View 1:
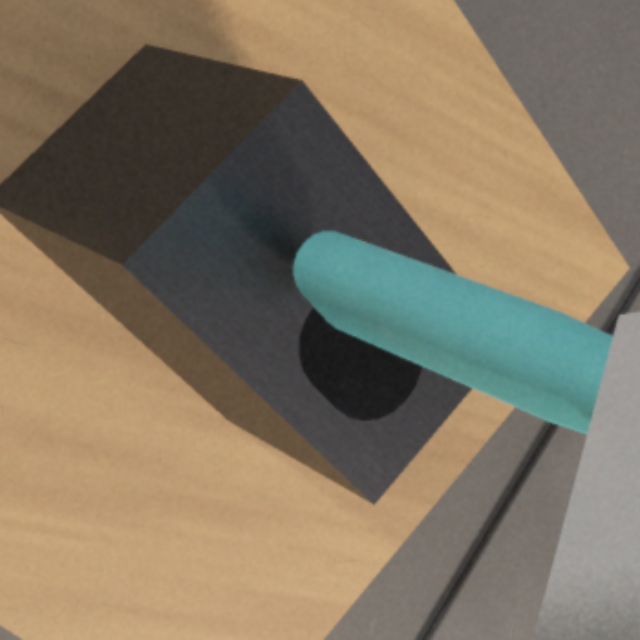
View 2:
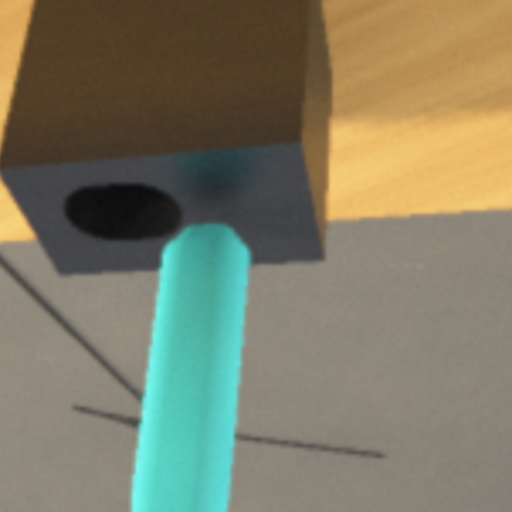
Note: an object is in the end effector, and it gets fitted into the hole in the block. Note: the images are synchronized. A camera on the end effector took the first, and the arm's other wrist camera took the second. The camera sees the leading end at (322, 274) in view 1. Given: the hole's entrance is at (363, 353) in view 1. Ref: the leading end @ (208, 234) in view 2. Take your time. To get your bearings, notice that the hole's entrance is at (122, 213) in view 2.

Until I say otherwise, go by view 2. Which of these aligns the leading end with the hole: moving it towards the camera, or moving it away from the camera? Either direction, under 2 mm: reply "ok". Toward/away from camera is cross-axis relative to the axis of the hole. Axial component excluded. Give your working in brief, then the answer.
View 2: leading end at (208, 234), hole at (122, 213)
View 1: leading end at (322, 274), hole at (363, 353)
Let g be the gap along the axis, d the offset away from view 2's camera, and s the offset to the right in view 2
s ≈ 14.5 mm
In view 2 it looks 1.0 mm out along the axis: 0.81 g + 0.59 d - 0.03 s = 1.0
In view 1 it looks -6.8 mm across the axis (down is positive): -0.78 d - 0.62 s = -6.8
Solving: g = 3.8 mm, d = -2.8 mm
Final answer: away

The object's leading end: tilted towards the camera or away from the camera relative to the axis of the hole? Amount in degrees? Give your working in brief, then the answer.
If it were straight, the object would be seen about 54° from end-on
It's seen about 54° from end-on
Its tail end leans 54 - 54 = 0°
Final answer: 0°
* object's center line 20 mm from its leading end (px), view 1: (414, 311)
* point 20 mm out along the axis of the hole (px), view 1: (452, 393)
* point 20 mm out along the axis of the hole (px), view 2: (106, 315)
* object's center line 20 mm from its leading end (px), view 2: (197, 340)
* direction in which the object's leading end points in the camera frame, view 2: [0.11, -0.89, 0.44]
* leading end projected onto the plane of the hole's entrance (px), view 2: (210, 214)
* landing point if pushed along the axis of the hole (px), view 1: (305, 268)

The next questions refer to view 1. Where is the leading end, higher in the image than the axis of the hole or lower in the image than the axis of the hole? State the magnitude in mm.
7.2 mm higher

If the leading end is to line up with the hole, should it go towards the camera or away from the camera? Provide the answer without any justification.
away

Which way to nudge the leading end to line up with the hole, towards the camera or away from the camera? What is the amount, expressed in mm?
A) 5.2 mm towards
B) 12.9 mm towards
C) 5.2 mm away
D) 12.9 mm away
D
